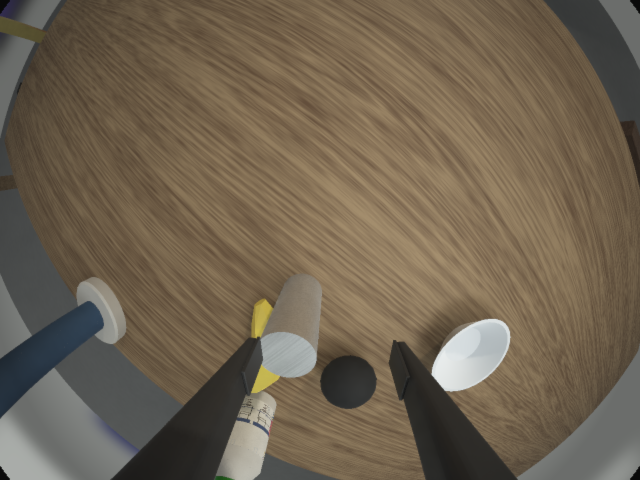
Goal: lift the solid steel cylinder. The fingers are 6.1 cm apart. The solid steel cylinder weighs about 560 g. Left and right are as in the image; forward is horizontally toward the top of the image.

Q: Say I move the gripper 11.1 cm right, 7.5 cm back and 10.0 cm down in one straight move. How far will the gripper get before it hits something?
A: About 1.9 cm
